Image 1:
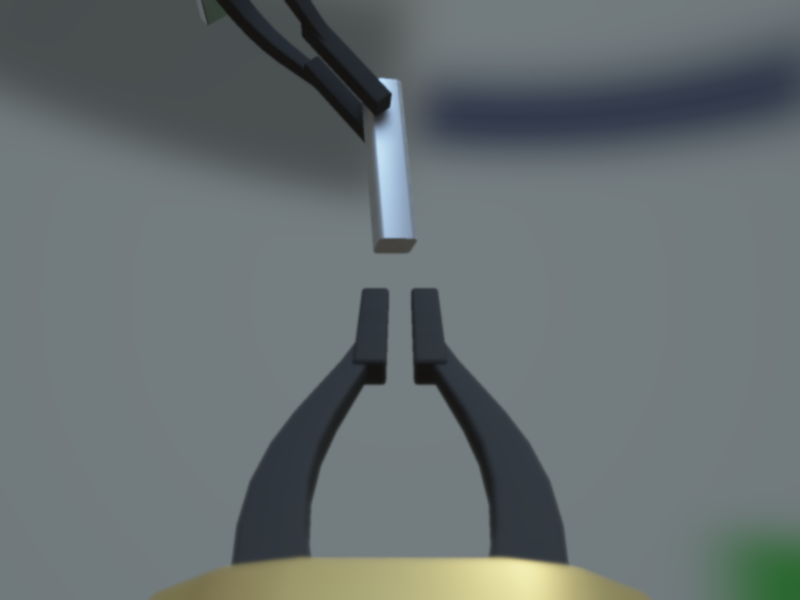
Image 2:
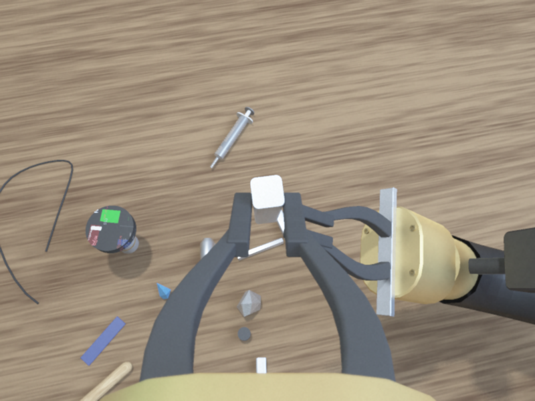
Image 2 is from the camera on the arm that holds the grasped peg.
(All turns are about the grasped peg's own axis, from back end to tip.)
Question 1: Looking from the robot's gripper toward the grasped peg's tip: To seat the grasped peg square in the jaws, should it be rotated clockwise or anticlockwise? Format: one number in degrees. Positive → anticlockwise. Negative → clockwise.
-7
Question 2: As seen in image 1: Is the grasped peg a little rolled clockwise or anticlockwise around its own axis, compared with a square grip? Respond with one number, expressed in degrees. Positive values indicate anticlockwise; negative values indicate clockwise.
-7
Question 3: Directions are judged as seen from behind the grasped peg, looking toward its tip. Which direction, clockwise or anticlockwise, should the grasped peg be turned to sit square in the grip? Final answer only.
Clockwise
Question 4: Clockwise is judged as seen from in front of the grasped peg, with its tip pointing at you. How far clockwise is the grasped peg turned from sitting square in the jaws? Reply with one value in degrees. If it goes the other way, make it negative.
+7
